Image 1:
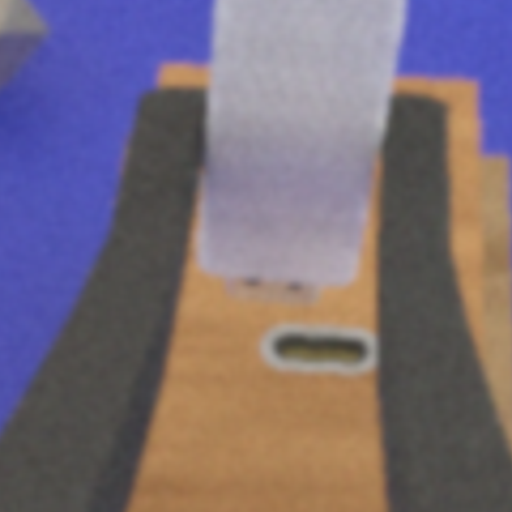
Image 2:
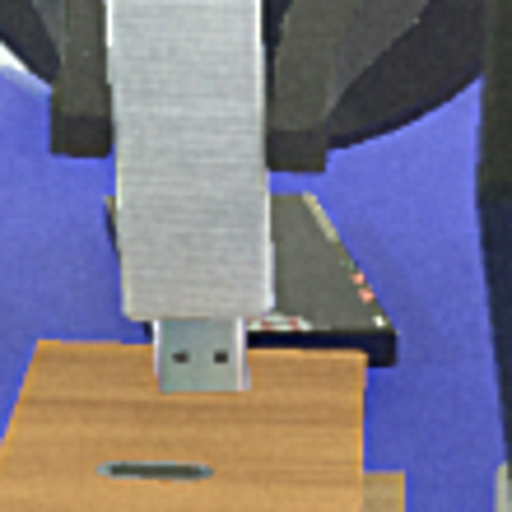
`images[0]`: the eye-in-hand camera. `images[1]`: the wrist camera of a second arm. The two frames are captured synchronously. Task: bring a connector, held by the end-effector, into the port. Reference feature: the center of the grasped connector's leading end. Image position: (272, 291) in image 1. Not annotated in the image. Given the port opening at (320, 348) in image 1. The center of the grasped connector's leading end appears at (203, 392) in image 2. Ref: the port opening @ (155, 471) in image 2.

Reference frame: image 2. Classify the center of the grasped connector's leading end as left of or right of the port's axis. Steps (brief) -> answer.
Leading end at (203, 392), port at (155, 471)
Gap along the axis ≈ 7.7 mm
Pushed straight in, it lands at (203, 470)
Its miss has a component of 48.6 px right
Scale that way ≈ 10.92 px/mm
Offset = 48.6 / 10.92 = 4.5 mm
Answer: Right
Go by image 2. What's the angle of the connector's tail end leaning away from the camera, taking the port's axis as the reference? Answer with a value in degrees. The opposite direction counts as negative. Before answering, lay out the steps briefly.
If it were straight, the connector would be seen about 71° from end-on
It's seen about 84° from end-on
Its tail end leans 84 - 71 = 13° farther from the camera, so its leading end points closer to the camera
Answer: 13
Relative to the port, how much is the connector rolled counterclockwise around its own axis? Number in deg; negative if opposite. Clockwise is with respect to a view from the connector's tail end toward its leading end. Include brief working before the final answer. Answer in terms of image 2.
Across its leading end, its midline runs from (158, 393) to (248, 391)
Matched to the port, that would run from (158, 393) to (248, 391)
So it's rolled about 0°
Answer: 0
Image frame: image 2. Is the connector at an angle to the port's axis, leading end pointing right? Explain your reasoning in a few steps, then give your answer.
Leading end at (203, 392)
30 mm back along its center line: (186, 60)
If it were straight, that would be at (203, 70)
The difference has a component of 16.9 px left
At about 11.38 px/mm, that's 16.9 / 11.38 = 1.5 mm
Its tail end leans asin(1.5 / 30) = 3° that way, so its leading end points right
Answer: Yes
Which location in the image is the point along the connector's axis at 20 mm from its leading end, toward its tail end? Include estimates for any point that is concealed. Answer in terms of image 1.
(289, 165)
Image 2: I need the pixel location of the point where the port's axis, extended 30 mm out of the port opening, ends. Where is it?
(153, 154)
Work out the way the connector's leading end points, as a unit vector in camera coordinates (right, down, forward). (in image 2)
[0.01, 0.98, 0.20]
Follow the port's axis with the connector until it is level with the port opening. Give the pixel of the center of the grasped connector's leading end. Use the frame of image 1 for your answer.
(271, 351)
